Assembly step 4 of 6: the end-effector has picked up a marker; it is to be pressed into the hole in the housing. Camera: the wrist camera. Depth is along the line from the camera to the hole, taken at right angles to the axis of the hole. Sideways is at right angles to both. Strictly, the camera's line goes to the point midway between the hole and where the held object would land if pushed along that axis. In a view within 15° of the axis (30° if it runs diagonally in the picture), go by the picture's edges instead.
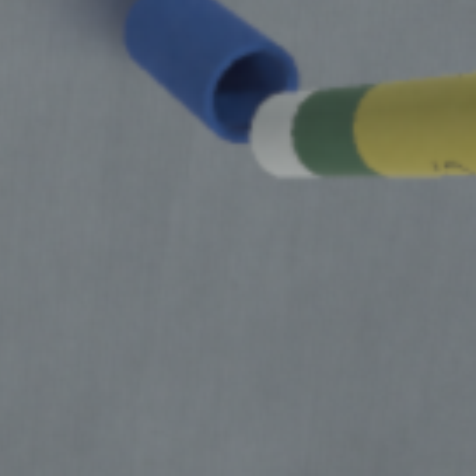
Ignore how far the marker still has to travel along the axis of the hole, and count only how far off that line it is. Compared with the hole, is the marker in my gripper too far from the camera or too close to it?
It's too far from the camera.
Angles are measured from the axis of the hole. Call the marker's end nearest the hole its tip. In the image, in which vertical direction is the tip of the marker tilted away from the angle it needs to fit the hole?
Down
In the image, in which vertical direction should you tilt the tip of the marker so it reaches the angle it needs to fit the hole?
Up
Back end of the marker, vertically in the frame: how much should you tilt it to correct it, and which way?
19°, down
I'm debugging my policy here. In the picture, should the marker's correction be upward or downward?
Upward
